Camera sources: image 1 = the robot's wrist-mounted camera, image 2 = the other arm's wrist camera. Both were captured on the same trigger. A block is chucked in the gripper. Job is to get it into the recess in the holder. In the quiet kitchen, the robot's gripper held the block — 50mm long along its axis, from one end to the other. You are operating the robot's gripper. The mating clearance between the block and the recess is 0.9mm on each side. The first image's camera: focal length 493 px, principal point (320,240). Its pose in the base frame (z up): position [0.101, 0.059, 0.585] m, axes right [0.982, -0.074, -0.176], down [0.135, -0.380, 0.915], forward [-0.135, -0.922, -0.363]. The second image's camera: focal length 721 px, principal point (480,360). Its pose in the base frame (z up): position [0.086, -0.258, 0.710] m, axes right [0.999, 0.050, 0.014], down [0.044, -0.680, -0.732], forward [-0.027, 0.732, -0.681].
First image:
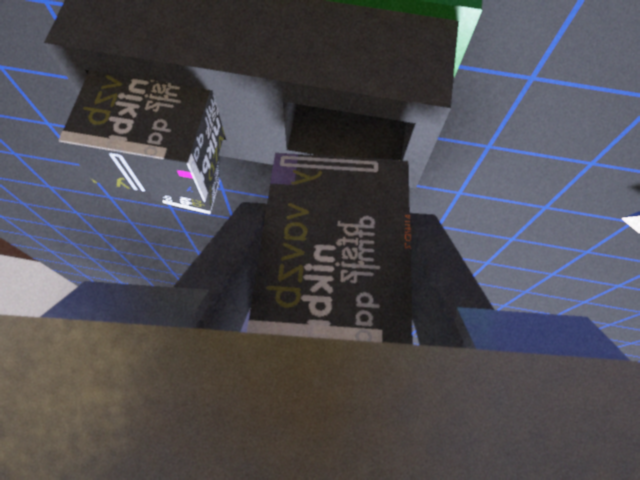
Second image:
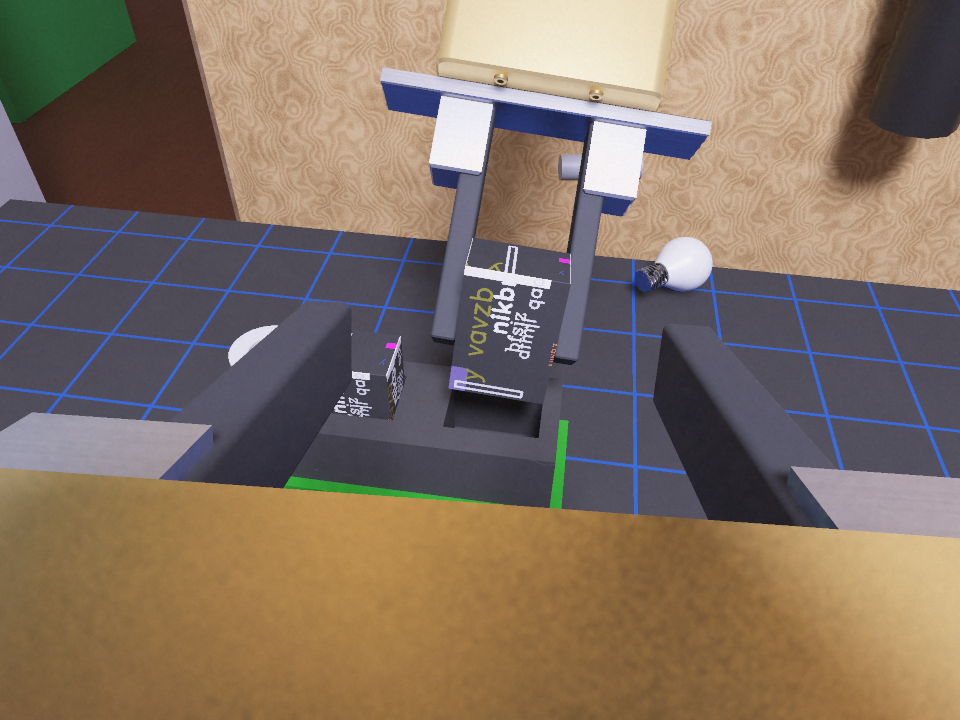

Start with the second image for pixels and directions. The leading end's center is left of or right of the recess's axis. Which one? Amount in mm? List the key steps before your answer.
Leading end at (498,378), recess at (494,408)
Gap along the axis ≈ 15.7 mm
Pushed straight in, it lands at (496,407)
Its miss has a component of 2.1 px right
Scale that way ≈ 2.55 px/mm
Offset = 2.1 / 2.55 = 0.8 mm
=> Right, 0.8 mm
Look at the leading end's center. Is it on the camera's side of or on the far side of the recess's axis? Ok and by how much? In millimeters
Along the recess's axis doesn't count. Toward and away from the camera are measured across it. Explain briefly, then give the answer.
The second image: leading end at (498,378), recess at (494,408)
The first image: leading end at (339,183), recess at (345,137)
Let g be the gap along the axis, d the offset away from the second image's camera, and s the offset to the right in the second image
s ≈ 0.8 mm
In the second image it looks 11.4 mm out along the axis: 0.69 g + 0.73 d = 11.4
In the first image it looks 12.6 mm out along the axis: 0.84 g - 0.54 d - 0.07 s = 12.6
Solving: g = 15.6 mm, d = 0.9 mm
=> Far side, 0.9 mm
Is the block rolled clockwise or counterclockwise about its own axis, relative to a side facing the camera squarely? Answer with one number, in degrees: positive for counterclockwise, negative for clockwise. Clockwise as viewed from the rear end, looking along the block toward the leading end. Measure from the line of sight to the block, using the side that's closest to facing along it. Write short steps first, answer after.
Across its leading end, its midline runs from (452,370) to (543,386)
Square to the camera, that would run from (452,370) to (543,387)
So it's rolled about 1° counterclockwise
=> 1
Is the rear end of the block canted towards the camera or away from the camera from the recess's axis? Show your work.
Leading end at (498,378)
50 mm back along its center line: (519,260)
If it were straight, that would be at (502,270)
The difference has a component of 13.3 px away from the camera
At about 1.74 px/mm, that's 13.3 / 1.74 = 7.6 mm
Its rear end leans asin(7.6 / 50) = 9° that way, so its leading end points towards the camera
=> Away
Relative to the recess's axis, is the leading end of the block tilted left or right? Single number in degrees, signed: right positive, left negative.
-6
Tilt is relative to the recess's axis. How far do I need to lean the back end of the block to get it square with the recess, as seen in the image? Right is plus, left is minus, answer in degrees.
-6°
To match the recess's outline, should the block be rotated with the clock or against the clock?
with
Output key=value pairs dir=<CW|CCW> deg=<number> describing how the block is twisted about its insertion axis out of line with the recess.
dir=CCW deg=2
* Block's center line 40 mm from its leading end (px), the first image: (330,315)
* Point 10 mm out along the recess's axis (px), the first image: (340,167)
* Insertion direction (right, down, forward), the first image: [0.18, -0.92, 0.36]
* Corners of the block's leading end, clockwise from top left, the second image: (456,354), (544,369), (542,404), (448,388)
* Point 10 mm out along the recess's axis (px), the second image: (495,390)
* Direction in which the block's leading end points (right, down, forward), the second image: [-0.13, 0.82, 0.56]
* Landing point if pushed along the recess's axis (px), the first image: (348,136)
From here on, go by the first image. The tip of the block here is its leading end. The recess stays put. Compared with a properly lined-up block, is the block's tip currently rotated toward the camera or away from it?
The tip is rotated 10° away from the camera.
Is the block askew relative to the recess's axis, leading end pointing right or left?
Left
